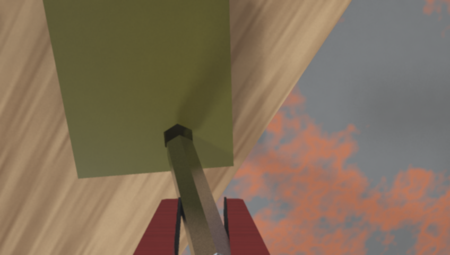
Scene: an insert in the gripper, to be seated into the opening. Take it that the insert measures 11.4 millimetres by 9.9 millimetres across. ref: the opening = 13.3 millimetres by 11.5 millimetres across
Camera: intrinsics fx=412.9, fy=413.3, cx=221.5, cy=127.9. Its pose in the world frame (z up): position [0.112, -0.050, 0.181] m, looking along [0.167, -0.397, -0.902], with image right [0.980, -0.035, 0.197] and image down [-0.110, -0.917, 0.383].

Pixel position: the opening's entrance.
(178, 138)
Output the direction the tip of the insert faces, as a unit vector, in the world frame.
[-0.04, 0.06, -1.00]
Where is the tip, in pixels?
(179, 147)
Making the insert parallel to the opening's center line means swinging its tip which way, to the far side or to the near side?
Far side
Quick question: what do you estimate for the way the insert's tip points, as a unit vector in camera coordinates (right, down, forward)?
[-0.23, -0.44, 0.87]
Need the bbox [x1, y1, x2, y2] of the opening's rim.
[163, 124, 193, 152]
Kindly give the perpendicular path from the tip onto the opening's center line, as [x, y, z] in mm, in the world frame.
[-0.3, 0.6, 0.0]
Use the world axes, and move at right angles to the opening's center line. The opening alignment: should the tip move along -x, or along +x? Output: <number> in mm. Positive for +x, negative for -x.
-0.3
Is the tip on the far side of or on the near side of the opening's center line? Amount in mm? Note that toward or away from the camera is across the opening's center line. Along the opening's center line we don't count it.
0.6 mm to the far side
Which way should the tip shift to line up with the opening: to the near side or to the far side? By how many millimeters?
0.6 mm to the near side
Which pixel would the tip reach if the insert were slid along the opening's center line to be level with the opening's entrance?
(179, 139)
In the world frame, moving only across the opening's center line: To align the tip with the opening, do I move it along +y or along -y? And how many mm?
0.6 mm +y
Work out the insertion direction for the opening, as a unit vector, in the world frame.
[0.10, 0.00, -1.00]
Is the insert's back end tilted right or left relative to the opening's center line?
Right
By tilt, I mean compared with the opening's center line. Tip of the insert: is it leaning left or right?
Left.
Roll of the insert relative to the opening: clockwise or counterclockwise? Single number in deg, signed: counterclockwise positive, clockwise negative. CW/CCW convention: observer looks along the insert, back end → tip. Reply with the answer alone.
-3.1
